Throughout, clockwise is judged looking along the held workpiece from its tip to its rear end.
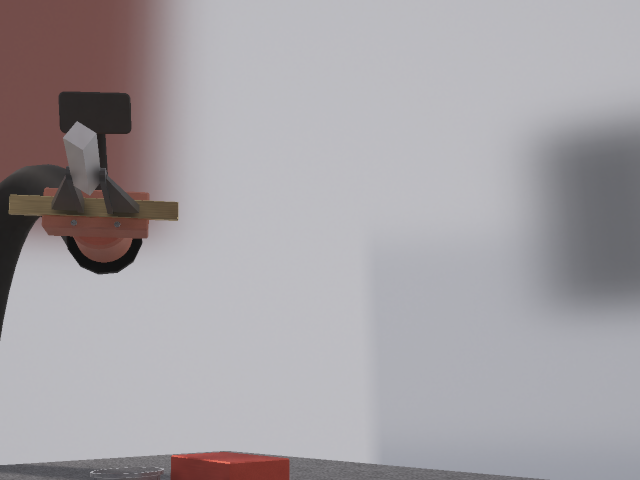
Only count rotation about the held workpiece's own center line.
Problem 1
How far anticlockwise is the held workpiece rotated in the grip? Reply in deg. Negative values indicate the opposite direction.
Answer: -32
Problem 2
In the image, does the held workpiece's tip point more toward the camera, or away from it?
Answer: Toward
